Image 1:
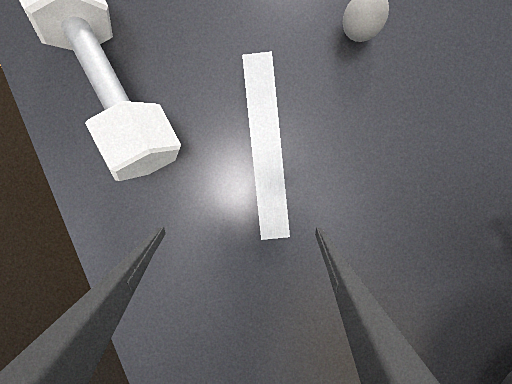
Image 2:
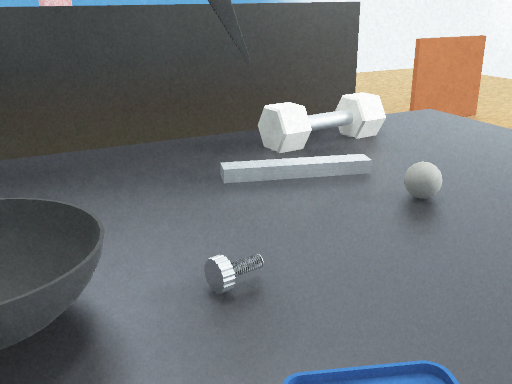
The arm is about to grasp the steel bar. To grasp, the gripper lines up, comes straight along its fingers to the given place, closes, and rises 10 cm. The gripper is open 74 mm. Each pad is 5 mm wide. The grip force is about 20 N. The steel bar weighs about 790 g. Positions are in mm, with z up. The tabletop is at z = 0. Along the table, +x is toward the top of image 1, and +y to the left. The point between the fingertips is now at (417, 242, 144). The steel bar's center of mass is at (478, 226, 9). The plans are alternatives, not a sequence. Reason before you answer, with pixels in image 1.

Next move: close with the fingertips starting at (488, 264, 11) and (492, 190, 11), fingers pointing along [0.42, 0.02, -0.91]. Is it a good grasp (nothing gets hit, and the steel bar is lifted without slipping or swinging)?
Open fingertips: (230, 138) and (300, 134)
Their height above the table: 11 mm
Way in: clear.
The fingers overlap it by 8 mm from their tips.
Width at the pads: 30 mm
Once gripped, the pads press on it head-on.
Weight: about 790 g
Center of mass: (266, 148)
The pads can hold that.
Answer: Yes

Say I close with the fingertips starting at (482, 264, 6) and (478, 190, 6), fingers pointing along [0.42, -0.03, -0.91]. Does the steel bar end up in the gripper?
Open fingertips: (230, 145) and (298, 148)
Their height above the table: 6 mm
Way in: clear.
The fingers overlap it by 14 mm from their tips.
Width at the pads: 31 mm
Once gripped, the pads press on it about 10° from head-on.
Weight: about 790 g
Center of mass: (266, 148)
The pads can hold that.
Answer: Yes.

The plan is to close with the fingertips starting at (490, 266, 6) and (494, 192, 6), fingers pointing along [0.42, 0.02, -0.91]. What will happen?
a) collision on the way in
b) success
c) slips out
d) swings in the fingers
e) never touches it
Open fingertips: (229, 138) and (297, 133)
Their height above the table: 6 mm
Way in: clear.
The fingers overlap it by 14 mm from their tips.
Width at the pads: 30 mm
Once gripped, the pads press on it head-on.
Weight: about 790 g
Center of mass: (266, 148)
The pads can hold that.
Answer: b

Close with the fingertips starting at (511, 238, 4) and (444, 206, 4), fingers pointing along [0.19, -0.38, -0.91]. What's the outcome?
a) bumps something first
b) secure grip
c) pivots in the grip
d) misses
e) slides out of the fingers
Open fingertips: (254, 118) and (284, 179)
Their height above the table: 4 mm
Way in: a finger hits the steel bar at (278, 183).
Answer: a

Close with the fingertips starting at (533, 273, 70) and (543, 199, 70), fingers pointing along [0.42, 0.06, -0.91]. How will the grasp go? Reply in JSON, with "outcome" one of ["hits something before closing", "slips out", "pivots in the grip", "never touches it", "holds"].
Open fingertips: (209, 67) and (301, 53)
Their height above the table: 70 mm
Way in: clear.
Between the pads: nothing. They close 56 mm short of it.
Answer: {"outcome": "never touches it"}
